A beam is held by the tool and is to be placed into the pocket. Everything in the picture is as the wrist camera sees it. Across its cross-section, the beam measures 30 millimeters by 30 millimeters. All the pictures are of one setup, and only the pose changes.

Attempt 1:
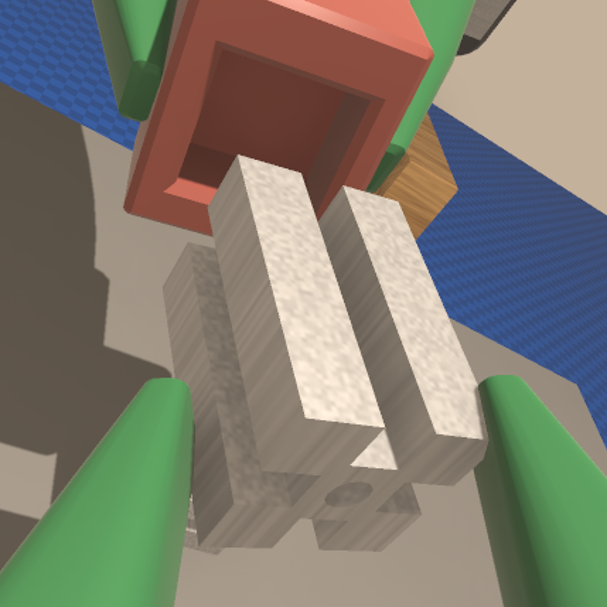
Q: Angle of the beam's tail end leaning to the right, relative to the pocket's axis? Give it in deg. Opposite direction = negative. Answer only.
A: 8
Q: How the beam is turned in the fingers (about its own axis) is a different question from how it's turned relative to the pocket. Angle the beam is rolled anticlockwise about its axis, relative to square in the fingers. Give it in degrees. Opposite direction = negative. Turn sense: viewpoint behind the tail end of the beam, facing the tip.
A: -30
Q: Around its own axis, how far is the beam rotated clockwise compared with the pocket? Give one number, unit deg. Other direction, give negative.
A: 6
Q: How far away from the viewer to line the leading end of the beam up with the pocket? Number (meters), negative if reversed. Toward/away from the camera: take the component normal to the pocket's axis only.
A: 0.000
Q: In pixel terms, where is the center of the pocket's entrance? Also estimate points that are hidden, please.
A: x=271, y=147
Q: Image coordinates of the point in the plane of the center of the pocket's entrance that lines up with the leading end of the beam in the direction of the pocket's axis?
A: x=270, y=146
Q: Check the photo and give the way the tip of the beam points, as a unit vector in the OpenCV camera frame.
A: [-0.23, -0.73, 0.65]

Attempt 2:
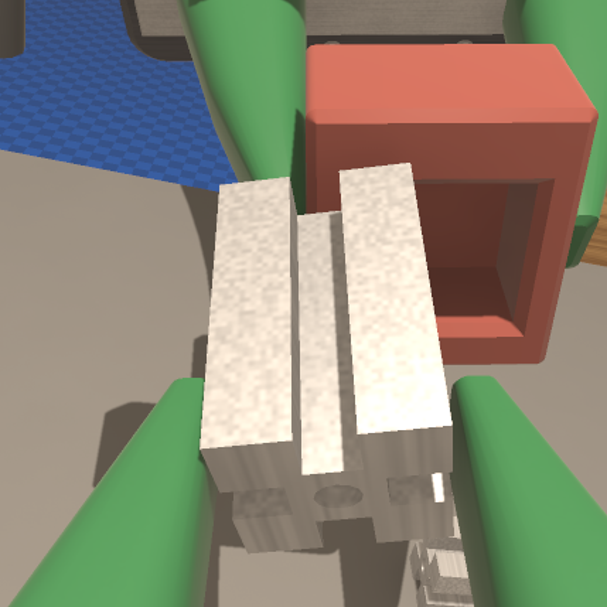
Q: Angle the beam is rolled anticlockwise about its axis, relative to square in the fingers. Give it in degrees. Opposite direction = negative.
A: 7
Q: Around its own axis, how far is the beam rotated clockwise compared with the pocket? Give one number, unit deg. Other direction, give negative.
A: -7
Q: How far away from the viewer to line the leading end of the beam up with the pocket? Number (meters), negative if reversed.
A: 0.010
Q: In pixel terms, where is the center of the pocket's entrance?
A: x=441, y=264
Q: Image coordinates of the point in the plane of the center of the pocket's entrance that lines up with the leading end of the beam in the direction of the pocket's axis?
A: x=325, y=230
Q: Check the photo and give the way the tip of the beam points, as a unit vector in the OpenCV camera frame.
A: [-0.03, -0.75, 0.67]

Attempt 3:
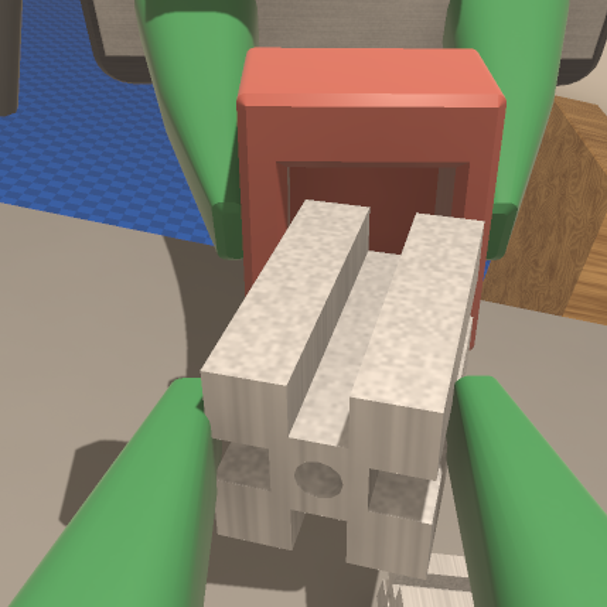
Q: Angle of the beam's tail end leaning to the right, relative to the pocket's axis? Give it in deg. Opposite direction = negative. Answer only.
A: -16
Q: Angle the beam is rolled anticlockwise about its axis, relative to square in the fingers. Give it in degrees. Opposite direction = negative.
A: 0
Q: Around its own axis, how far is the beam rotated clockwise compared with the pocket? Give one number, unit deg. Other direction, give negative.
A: -1
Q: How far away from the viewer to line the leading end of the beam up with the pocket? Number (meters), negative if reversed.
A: -0.001
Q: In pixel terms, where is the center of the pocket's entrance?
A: x=369, y=246
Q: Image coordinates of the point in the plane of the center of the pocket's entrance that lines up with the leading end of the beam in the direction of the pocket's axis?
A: x=383, y=248
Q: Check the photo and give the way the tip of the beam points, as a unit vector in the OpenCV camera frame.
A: [0.26, -0.53, 0.81]

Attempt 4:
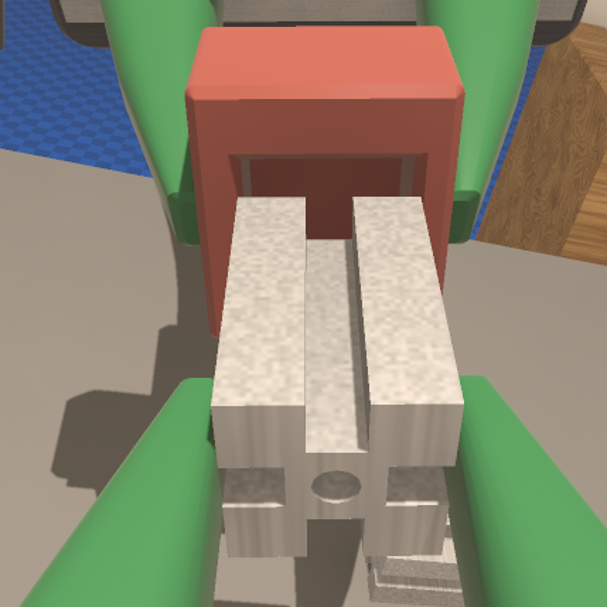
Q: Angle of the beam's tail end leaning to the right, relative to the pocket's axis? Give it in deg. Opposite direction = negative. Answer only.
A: 0
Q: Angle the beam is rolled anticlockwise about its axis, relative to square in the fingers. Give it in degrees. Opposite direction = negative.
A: 0
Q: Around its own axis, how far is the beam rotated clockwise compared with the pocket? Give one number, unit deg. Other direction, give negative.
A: 0
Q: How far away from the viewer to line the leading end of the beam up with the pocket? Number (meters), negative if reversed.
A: 0.000
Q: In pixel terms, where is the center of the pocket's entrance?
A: x=327, y=237
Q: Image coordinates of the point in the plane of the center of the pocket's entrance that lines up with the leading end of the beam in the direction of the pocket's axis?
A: x=327, y=237
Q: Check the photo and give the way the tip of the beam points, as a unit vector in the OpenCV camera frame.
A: [-0.01, -0.60, 0.80]

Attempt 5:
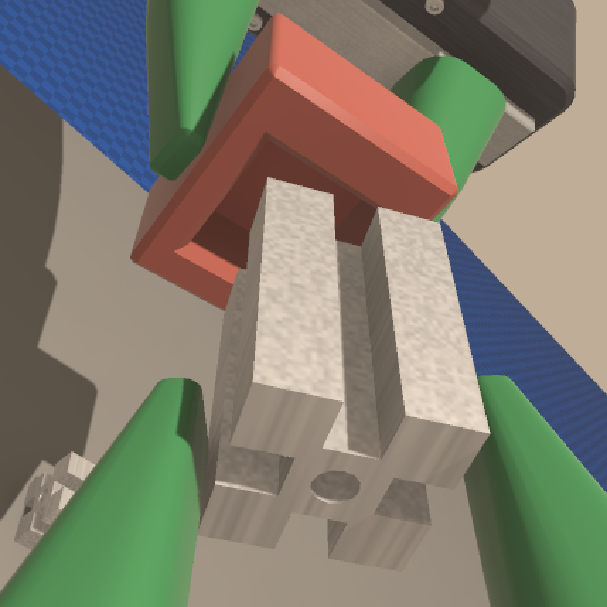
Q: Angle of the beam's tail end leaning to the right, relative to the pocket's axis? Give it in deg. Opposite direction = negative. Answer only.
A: 0
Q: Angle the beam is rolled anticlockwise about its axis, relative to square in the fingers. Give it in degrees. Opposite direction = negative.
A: -18
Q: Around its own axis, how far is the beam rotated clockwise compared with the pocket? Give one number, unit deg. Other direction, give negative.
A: -19
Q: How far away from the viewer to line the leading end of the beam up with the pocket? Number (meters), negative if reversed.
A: 0.011
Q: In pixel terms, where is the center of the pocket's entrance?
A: x=287, y=236
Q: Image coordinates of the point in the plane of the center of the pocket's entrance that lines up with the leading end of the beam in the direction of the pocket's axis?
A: x=324, y=190
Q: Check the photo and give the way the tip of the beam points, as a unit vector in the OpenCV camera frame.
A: [-0.01, -0.60, 0.80]

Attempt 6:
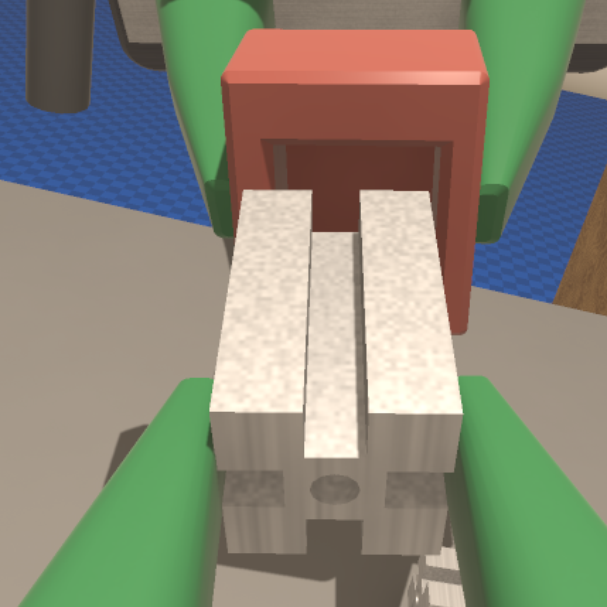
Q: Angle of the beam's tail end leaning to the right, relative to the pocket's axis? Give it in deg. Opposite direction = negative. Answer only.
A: 4
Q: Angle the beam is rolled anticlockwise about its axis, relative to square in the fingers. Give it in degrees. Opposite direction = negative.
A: 0
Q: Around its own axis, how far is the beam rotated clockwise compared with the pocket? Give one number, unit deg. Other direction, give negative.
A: 1
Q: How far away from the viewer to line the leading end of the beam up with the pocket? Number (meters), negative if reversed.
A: 0.000
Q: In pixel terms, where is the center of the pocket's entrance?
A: x=355, y=225
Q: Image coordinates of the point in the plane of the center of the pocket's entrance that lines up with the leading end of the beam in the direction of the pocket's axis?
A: x=340, y=221
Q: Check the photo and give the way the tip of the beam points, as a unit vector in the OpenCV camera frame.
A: [0.01, -0.64, 0.77]

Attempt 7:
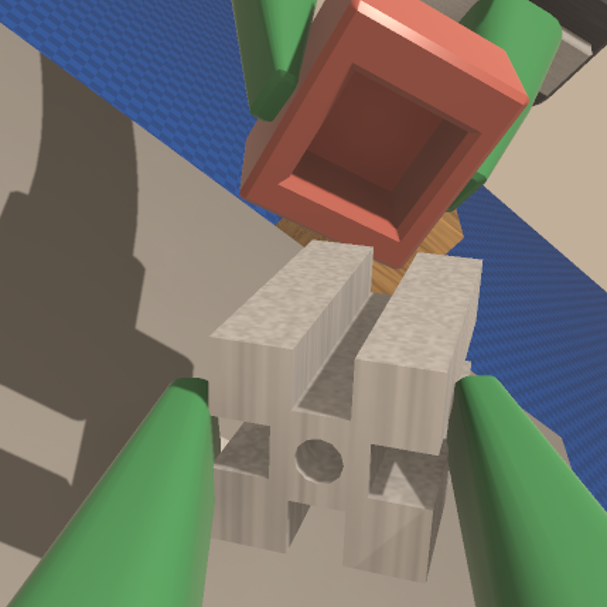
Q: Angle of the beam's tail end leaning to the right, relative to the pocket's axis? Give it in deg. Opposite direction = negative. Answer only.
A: -13
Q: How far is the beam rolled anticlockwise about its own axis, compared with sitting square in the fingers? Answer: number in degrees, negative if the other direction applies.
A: -3
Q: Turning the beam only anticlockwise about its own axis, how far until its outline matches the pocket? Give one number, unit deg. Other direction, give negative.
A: -30
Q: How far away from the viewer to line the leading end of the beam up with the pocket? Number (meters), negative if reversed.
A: -0.003
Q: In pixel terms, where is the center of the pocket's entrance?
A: x=378, y=159
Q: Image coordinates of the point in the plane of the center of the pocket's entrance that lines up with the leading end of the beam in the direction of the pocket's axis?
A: x=370, y=170
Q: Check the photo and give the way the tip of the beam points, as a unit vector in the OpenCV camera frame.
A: [0.27, -0.31, 0.91]

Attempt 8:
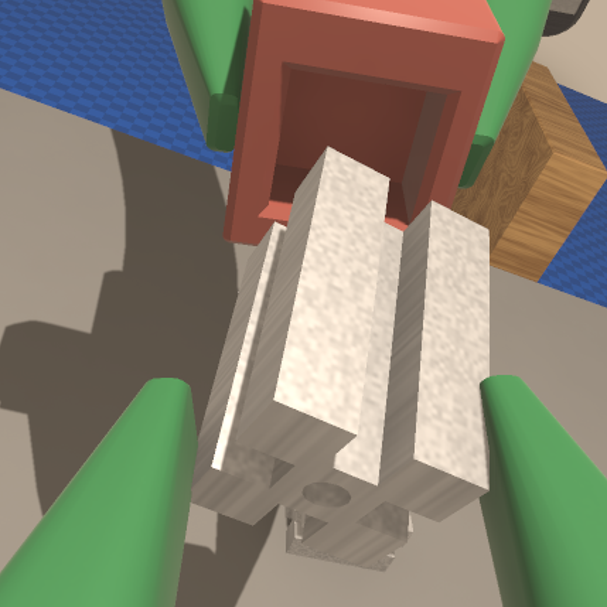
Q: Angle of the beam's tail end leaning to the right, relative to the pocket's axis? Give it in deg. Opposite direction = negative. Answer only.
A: -10
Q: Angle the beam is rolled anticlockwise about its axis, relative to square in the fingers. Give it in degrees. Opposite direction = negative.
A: -28
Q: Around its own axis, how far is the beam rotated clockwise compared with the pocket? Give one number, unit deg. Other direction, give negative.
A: 18
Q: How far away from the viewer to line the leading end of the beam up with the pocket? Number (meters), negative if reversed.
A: 0.000
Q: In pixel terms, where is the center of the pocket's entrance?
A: x=354, y=157
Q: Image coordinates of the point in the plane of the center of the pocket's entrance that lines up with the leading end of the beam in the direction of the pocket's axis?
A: x=354, y=156
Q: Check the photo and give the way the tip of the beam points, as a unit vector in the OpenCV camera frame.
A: [0.14, -0.72, 0.68]
